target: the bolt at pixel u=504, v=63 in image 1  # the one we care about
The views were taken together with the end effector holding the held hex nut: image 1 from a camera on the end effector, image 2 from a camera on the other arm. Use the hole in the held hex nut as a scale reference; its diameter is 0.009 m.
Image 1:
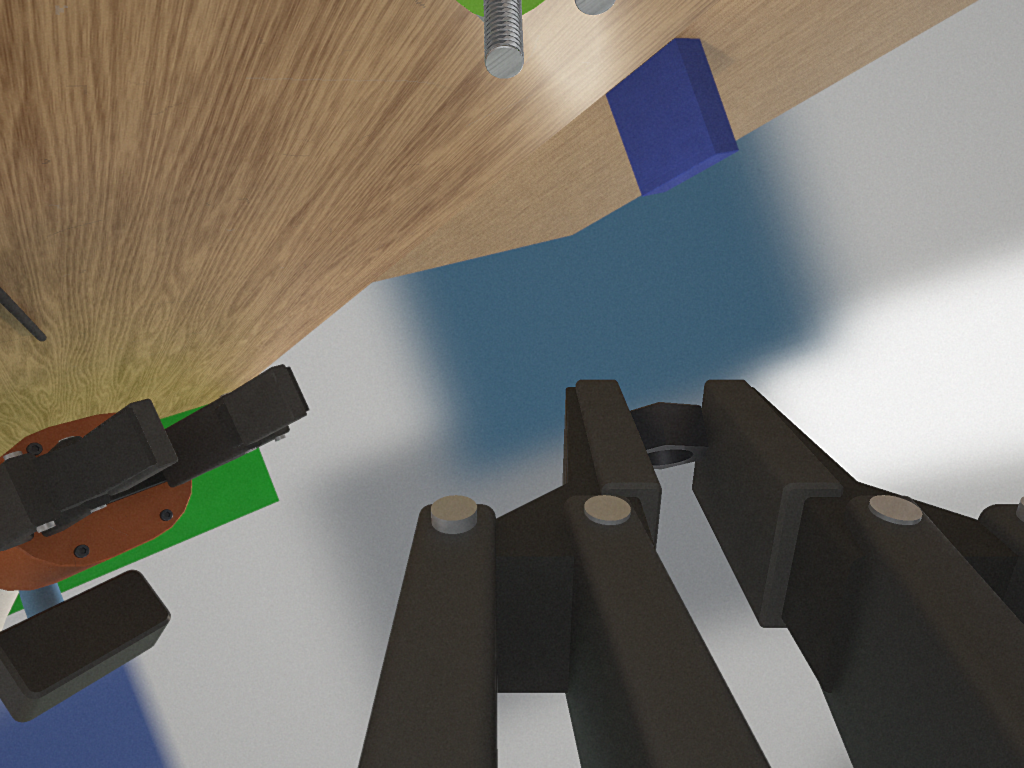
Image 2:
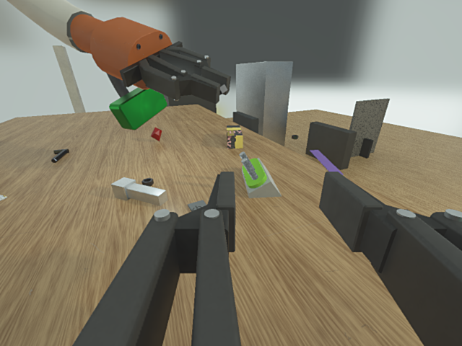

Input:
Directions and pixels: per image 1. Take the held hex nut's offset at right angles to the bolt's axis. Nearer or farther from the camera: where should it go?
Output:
nearer
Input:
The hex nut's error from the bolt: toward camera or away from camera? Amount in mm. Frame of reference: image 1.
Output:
Away from camera, 6.7 mm.
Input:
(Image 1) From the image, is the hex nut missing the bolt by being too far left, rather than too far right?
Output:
No
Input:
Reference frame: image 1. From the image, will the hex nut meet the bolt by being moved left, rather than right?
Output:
Yes
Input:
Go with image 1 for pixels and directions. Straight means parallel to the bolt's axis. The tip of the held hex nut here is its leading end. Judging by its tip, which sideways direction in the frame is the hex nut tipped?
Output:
Left
